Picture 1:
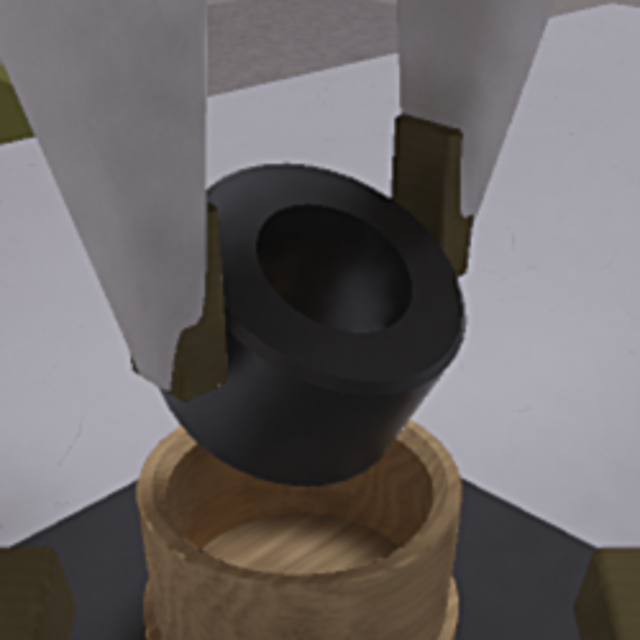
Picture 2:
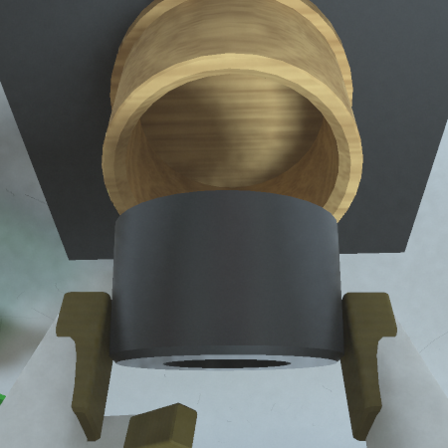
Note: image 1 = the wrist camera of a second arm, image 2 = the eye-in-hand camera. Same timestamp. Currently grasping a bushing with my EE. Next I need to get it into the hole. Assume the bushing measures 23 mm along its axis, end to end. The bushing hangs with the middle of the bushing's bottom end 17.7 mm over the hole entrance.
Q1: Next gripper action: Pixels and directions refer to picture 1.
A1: Swing the bushing's rear end 18.6° left and 21.3° away from the camera, pivoting on its leading end. Move the bushing 2.6 mm right. Then guide it straight in.
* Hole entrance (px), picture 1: (300, 475)
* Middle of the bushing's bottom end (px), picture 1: (282, 375)
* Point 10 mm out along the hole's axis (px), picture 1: (300, 422)
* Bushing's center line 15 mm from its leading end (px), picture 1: (315, 307)
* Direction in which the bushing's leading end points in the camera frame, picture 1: [-0.35, 0.46, 0.82]
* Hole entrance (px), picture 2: (232, 181)
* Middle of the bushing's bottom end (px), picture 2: (226, 233)
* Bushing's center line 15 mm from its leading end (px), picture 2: (226, 317)
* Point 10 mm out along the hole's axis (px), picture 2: (232, 214)
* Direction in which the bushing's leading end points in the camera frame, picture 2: [-0.01, -0.98, 0.22]
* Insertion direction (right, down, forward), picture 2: [-0.01, -0.76, 0.65]
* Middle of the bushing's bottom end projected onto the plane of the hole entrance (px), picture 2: (226, 171)
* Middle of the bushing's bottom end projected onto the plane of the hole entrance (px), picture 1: (284, 471)
